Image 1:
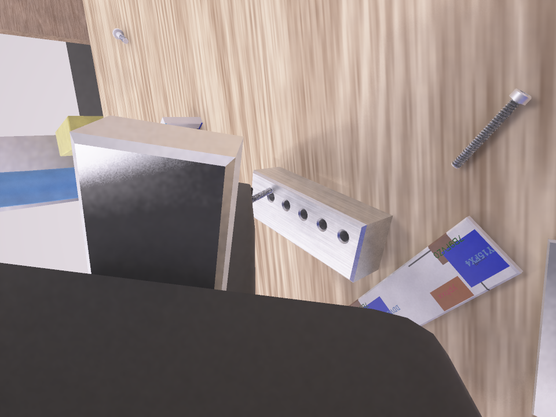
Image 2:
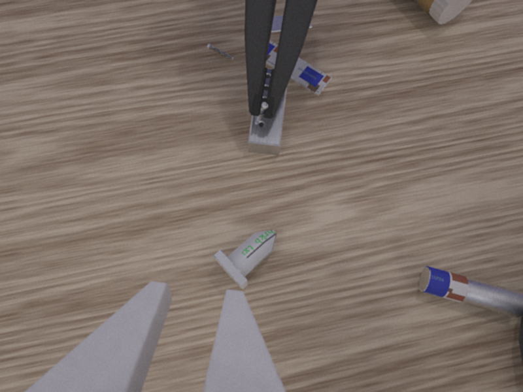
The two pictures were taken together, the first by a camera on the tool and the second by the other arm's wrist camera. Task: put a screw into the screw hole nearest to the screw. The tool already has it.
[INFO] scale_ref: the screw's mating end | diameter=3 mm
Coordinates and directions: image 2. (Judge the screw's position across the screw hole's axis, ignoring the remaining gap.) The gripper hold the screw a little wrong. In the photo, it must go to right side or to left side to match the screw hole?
Right side
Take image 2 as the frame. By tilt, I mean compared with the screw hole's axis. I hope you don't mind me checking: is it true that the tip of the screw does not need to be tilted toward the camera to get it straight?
Yes
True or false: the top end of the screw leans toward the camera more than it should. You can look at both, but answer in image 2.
False
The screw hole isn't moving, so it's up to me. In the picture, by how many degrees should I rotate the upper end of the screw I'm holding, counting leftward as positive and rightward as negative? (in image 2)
14°
